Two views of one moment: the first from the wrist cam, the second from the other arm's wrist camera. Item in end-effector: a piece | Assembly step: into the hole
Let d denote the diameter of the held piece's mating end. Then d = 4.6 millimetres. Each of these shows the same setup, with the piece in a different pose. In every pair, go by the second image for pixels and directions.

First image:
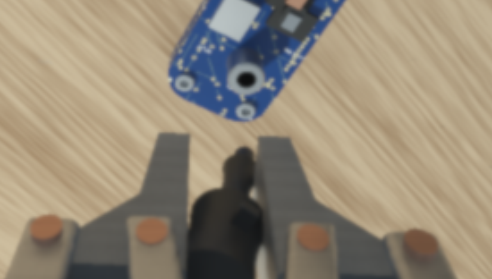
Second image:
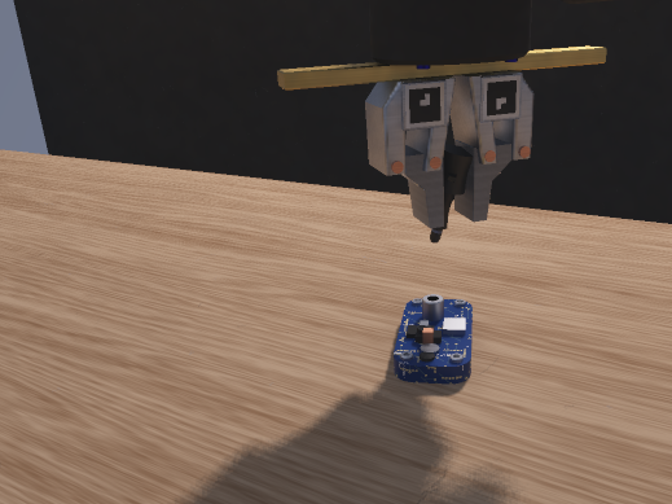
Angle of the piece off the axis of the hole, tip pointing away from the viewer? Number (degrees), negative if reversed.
4.1
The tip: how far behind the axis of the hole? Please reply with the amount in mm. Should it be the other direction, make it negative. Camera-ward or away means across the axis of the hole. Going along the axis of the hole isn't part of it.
3
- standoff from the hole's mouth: 25 mm

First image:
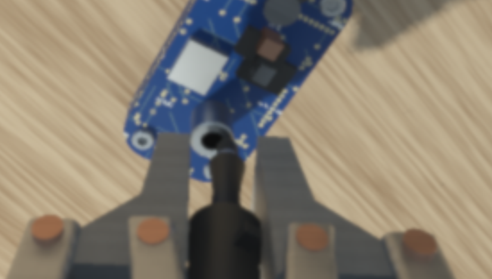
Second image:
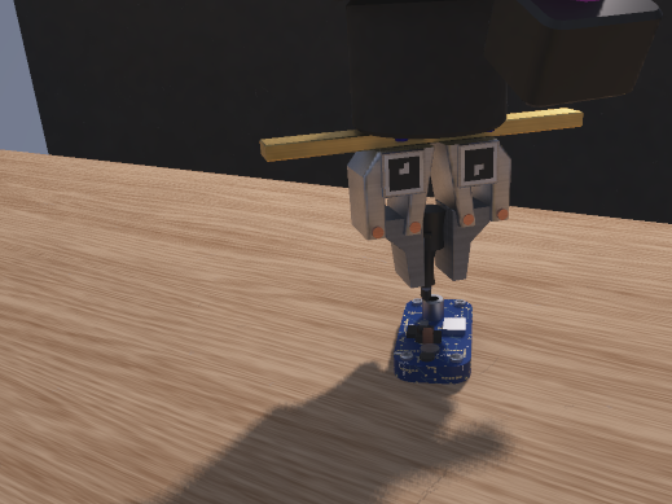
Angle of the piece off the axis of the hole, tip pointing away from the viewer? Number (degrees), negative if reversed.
-1.4
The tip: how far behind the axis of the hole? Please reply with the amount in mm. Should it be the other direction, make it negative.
-1
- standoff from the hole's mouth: 0 mm

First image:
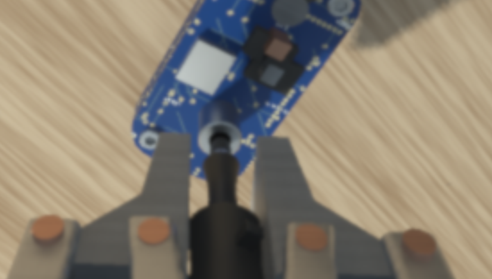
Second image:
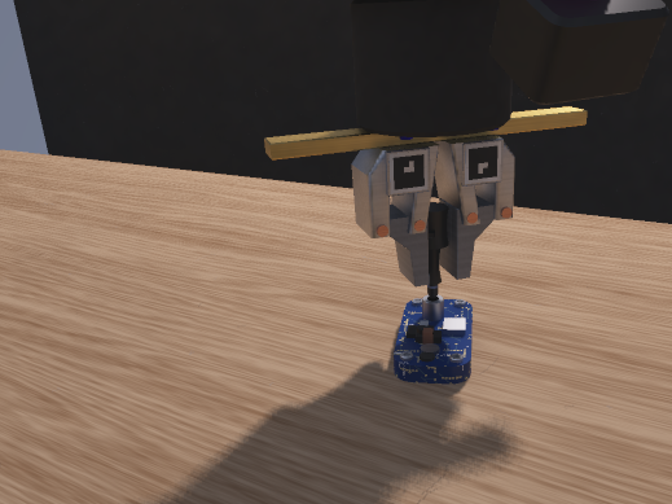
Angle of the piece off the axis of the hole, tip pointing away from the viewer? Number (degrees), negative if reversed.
0.0
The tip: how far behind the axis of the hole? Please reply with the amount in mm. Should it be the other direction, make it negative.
0
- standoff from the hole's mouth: 1 mm

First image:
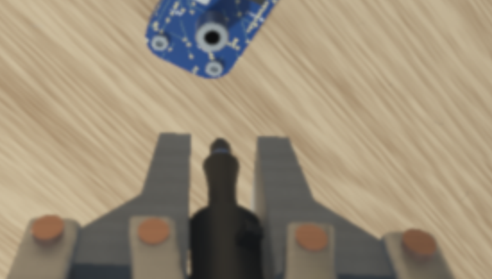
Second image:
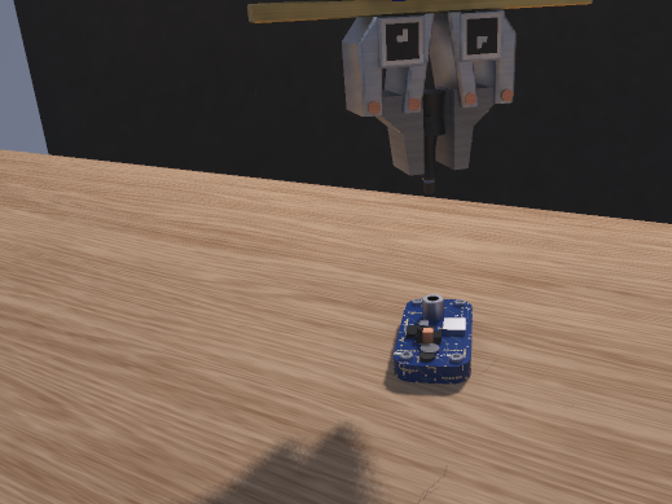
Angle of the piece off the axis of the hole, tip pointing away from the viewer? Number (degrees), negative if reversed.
0.0
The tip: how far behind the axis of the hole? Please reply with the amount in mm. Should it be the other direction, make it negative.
0
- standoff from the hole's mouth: 46 mm
